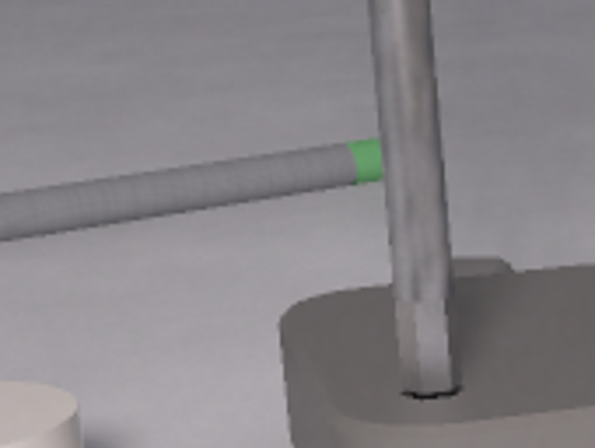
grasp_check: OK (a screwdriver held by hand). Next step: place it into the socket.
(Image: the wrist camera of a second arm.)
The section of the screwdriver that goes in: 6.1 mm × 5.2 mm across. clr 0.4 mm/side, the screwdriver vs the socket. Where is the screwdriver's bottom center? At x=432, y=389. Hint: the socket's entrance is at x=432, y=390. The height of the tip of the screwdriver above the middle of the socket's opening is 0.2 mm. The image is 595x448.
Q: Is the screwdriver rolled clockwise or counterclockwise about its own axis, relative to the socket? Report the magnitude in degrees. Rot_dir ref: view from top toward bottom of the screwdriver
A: Can't tell exactly from this view: probably between 22° clockwise and 6° counterclockwise. A closer look or another angle would help.
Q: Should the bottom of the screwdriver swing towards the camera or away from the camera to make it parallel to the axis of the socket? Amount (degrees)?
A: 0°
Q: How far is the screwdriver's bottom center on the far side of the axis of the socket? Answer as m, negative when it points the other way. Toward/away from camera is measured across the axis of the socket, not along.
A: 0.0000
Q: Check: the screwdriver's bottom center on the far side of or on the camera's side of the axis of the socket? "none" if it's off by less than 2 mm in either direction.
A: none
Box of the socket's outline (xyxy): [400, 382, 464, 399]
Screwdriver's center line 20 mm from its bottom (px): x=415, y=198
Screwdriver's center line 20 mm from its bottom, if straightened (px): x=416, y=197
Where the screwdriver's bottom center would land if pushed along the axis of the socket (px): x=432, y=390
